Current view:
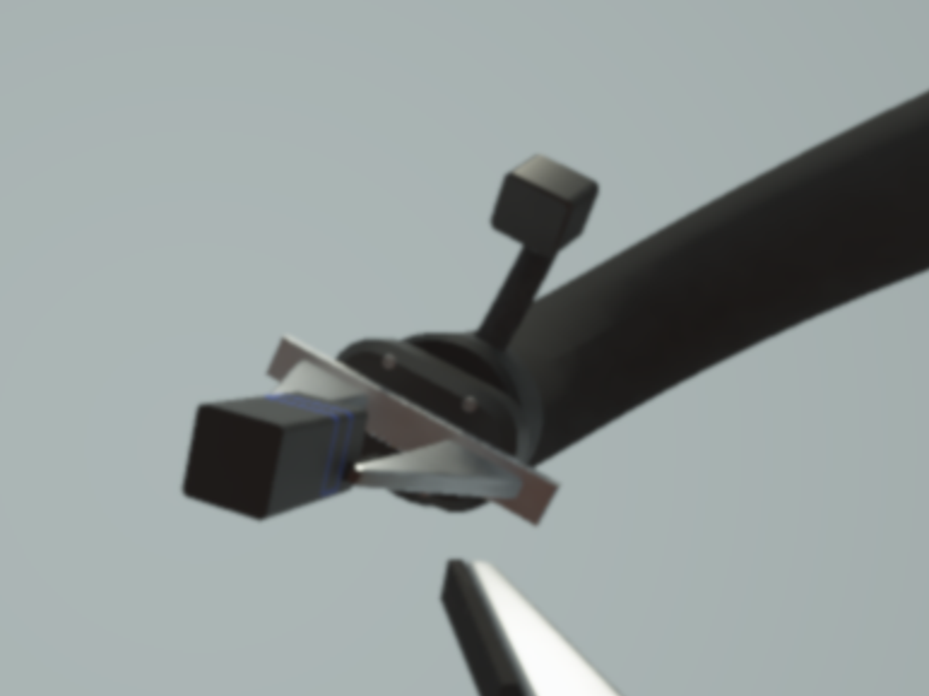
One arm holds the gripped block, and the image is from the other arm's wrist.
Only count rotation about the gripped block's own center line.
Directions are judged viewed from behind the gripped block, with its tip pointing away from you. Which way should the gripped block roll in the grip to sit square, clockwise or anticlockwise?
Anticlockwise
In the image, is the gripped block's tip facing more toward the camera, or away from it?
Toward
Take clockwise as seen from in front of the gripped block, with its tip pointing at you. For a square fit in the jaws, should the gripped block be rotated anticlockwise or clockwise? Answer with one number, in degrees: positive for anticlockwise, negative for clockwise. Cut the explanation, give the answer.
-14
